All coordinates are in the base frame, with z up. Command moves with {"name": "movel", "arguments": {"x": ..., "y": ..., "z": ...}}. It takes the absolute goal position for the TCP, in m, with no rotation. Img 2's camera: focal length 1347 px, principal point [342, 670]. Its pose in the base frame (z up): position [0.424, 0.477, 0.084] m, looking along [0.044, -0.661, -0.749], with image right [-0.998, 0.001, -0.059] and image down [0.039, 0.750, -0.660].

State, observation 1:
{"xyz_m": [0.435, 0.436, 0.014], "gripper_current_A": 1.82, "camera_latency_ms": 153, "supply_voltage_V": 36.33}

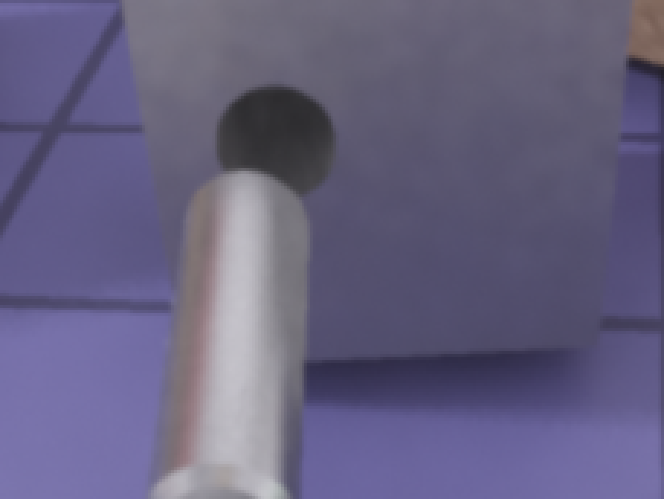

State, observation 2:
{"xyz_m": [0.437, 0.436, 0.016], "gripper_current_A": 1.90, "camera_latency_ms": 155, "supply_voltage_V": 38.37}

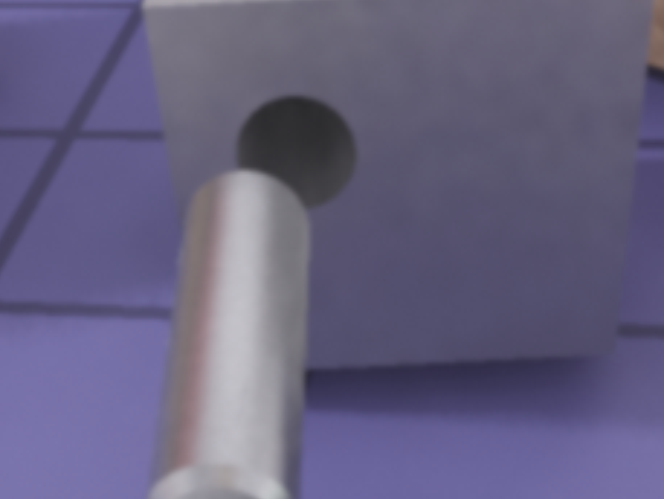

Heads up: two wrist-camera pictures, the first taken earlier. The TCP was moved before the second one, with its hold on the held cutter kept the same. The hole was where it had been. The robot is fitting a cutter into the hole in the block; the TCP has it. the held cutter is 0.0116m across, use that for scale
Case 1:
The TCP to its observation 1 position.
{"name": "movel", "arguments": {"x": 0.435, "y": 0.436, "z": 0.014}}
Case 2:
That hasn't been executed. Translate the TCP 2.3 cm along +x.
{"name": "movel", "arguments": {"x": 0.460, "y": 0.436, "z": 0.016}}
